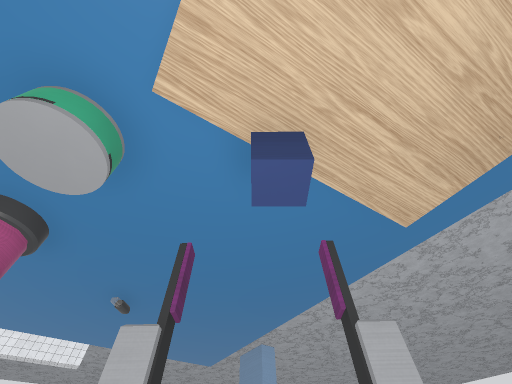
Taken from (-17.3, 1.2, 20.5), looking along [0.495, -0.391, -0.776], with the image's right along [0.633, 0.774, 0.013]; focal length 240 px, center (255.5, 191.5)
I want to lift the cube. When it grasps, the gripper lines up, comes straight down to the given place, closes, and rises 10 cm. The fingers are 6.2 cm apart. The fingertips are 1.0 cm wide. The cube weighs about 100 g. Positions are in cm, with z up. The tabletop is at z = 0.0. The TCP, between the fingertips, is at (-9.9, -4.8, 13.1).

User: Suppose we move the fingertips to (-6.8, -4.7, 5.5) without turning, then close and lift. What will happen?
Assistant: The fingers miss it, and close on air.

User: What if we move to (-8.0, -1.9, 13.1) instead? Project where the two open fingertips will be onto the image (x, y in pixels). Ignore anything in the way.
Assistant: (262, 242) and (390, 240)

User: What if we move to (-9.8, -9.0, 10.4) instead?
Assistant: (158, 242) and (253, 240)

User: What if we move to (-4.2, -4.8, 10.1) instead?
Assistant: (263, 252) and (350, 251)

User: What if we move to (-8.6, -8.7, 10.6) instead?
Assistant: (175, 251) and (269, 249)
